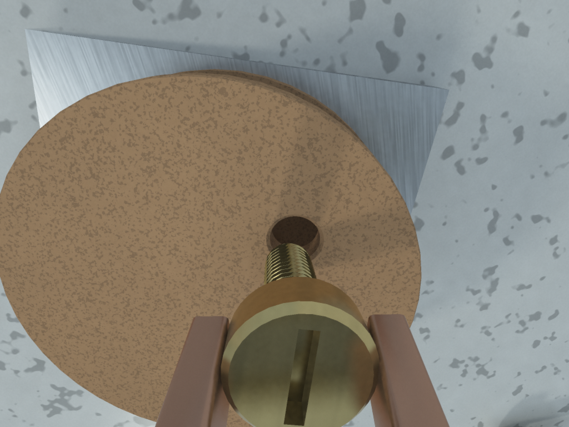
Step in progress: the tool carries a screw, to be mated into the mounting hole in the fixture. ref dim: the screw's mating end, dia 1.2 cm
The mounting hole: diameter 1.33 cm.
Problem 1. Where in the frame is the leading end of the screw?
(288, 263)
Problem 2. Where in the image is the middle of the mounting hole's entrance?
(294, 240)
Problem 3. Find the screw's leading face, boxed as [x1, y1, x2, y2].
[265, 242, 310, 284]
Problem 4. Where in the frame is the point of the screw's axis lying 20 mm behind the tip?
(292, 303)
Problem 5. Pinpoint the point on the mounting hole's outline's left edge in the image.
(269, 240)
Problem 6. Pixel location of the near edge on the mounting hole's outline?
(295, 217)
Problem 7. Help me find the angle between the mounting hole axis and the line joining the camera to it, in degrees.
29°
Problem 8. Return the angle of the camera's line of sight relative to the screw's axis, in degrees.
23°
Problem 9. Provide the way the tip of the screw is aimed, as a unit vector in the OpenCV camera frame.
[-0.04, -0.24, 0.97]
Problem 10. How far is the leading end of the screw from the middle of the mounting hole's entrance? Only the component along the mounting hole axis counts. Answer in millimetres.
4.3 mm
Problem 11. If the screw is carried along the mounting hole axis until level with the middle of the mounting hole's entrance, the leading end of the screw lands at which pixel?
(288, 255)
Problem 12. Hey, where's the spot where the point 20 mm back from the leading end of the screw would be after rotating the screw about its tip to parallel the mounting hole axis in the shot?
(287, 318)
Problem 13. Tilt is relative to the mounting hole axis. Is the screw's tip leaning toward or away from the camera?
It's leaning away from the camera.
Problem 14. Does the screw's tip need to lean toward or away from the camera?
It needs to lean toward the camera.
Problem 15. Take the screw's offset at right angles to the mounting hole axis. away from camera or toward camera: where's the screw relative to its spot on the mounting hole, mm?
away from camera, 4.4 mm
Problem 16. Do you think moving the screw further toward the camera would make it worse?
No
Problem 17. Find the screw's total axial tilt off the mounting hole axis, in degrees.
11°
